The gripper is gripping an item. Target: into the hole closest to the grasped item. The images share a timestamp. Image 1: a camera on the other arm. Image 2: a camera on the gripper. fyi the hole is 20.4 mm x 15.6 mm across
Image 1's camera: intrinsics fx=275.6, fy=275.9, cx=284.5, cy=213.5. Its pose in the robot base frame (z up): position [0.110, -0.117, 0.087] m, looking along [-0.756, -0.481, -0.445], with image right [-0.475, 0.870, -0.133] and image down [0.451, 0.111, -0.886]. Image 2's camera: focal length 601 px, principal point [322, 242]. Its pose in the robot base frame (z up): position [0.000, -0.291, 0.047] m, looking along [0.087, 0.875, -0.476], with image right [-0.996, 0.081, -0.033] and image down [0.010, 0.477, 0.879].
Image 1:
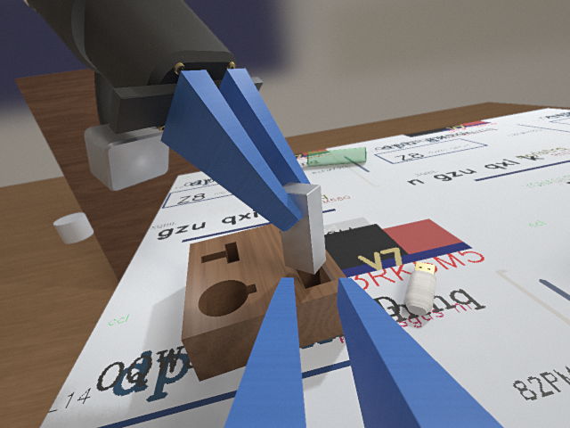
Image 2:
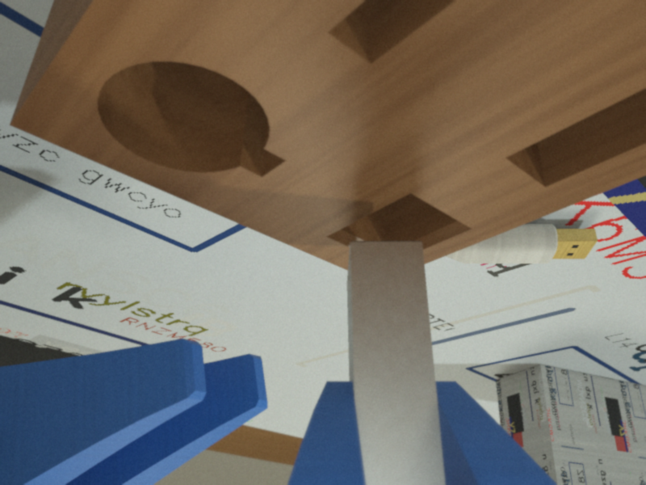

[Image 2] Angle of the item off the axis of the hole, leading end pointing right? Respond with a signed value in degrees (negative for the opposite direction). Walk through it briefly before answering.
Leading end at [382, 261]
30 mm back along its center line: [390, 407]
If it were straight, that would be at [384, 407]
The difference has a component of 5.9 px right
At about 5.47 px/mm, that's 5.9 / 5.47 = 1.1 mm
Its tail end leans asin(1.1 / 30) = 2° that way, so its leading end points left
Answer: -2

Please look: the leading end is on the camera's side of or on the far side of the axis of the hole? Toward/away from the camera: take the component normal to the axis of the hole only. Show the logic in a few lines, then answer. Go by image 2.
Image 2: leading end at [382, 261], hole at [397, 232]
Image 1: leading end at [305, 263], hole at [312, 271]
Let g be the gap along the axis, d the offset away from image 2's camera, and s the offset to the right in image 2
s ≈ -3.5 mm
In image 2 it looks 5.9 mm out along the axis: 0.87 g + 0.49 d + 0.01 s = 5.9
In image 1 it looks -3.2 mm across the axis (right is positive): 0.9 d + 0.44 s = -3.2
Solving: g = 7.9 mm, d = -1.8 mm
Answer: Camera's side

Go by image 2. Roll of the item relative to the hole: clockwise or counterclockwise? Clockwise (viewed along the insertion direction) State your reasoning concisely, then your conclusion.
Across its leading end, its midline runs from [350, 261] to [413, 261]
Matched to the hole, that would run from [359, 252] to [403, 271]
So it's rolled about 42° counterclockwise
Answer: Counterclockwise

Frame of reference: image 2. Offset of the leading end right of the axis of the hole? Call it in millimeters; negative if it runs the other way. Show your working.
Leading end at [382, 261], hole at [397, 232]
Gap along the axis ≈ 7.8 mm
Pushed straight in, it lands at [381, 229]
Its miss has a component of 16.3 px left
Scale that way ≈ 4.68 px/mm
Offset = 16.3 / 4.68 = 3.5 mm
Answer: -3.5
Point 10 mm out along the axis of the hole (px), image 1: [310, 257]
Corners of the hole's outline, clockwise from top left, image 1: [294, 265], [318, 258], [331, 278], [305, 286]
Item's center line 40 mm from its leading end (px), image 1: [298, 198]
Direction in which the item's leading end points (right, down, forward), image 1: [0.12, 0.90, 0.41]
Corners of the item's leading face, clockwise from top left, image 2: [352, 241], [419, 240], [408, 280], [348, 280]
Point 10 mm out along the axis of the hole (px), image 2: [399, 274]
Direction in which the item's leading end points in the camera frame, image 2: [0.00, -0.88, 0.48]
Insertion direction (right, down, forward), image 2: [0.03, -0.88, 0.48]
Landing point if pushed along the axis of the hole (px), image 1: [307, 274]

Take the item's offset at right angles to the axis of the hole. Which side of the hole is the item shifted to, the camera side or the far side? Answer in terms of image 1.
The camera side, 2.3 mm.

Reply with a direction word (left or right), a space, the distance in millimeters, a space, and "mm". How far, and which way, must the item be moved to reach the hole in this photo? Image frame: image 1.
right 3.2 mm

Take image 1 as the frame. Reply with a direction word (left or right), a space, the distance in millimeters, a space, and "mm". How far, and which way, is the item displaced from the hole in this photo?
left 3.2 mm
